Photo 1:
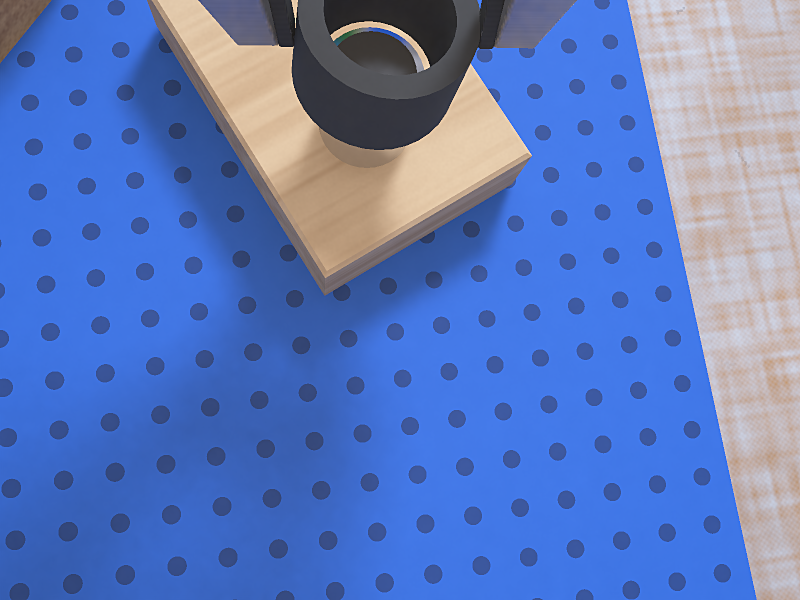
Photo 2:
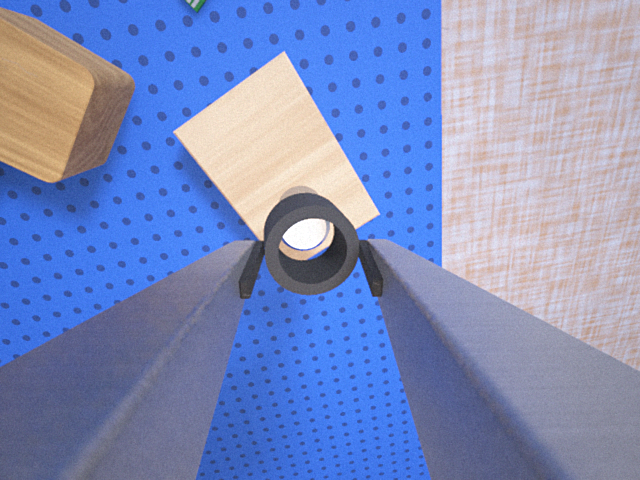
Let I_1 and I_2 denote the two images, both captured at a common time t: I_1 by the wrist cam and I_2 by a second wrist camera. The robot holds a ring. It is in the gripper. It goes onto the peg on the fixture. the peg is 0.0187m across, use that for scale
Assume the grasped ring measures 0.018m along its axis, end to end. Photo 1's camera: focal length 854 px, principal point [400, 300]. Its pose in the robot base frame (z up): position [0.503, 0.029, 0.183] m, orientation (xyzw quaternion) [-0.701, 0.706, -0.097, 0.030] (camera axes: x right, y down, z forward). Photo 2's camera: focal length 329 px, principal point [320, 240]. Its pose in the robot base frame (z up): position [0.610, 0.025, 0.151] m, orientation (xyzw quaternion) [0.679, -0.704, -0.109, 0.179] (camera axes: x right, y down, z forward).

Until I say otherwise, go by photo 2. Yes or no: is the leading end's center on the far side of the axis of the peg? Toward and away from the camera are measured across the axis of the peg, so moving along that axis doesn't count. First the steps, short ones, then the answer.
Photo 2: leading end at [304, 232], peg at [304, 228]
Photo 1: leading end at [373, 74], peg at [372, 72]
Let g be the gap along the axis, d the offset away from photo 2's camera, and s the offset to the right in photo 2
s ≈ 0.0 mm
In photo 2 it looks 1.6 mm out along the axis: 0.37 g + 0.93 d = 1.6
In photo 1 it looks -0.3 mm out along the axis: 0.43 g - 0.87 d + 0.23 s = -0.3
Solving: g = 1.5 mm, d = 1.1 mm
=> Yes
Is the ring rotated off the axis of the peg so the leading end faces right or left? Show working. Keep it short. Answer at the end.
Leading end at [304, 232]
10 mm back along its center line: [309, 242]
If it were straight, that would be at [306, 244]
The difference has a component of 2.7 px right
At about 3.18 px/mm, that's 2.7 / 3.18 = 0.8 mm
Its rear end leans asin(0.8 / 10) = 5° that way, so its leading end points left
=> Left
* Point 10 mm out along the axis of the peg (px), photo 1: [376, 45]
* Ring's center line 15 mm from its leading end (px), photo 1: [387, 26]
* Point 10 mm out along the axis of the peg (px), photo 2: [305, 239]
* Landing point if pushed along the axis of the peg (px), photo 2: [304, 231]
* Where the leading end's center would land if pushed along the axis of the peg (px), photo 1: [373, 78]
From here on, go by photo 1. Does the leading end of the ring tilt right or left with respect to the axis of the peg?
Left
